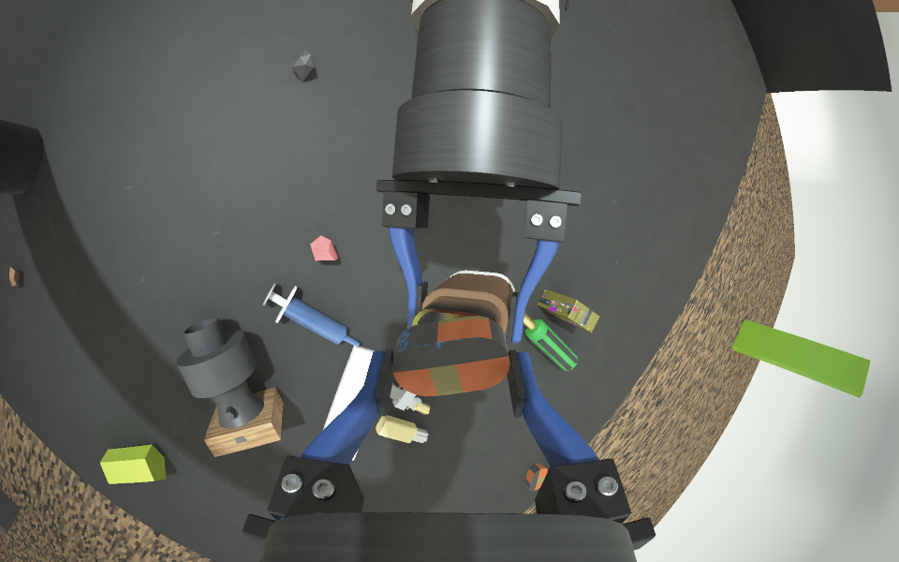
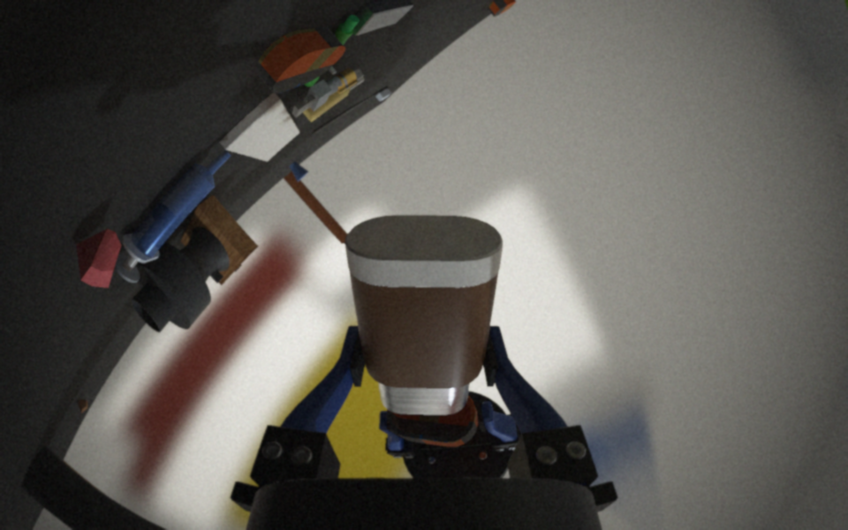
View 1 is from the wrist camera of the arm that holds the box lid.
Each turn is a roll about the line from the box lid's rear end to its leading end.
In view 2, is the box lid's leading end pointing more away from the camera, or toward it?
toward
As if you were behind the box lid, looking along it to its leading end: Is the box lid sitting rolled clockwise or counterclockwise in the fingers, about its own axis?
counterclockwise
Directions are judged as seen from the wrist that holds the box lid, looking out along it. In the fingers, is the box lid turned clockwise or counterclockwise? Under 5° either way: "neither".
counterclockwise
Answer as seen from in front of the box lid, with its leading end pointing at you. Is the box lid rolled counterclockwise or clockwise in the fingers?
clockwise
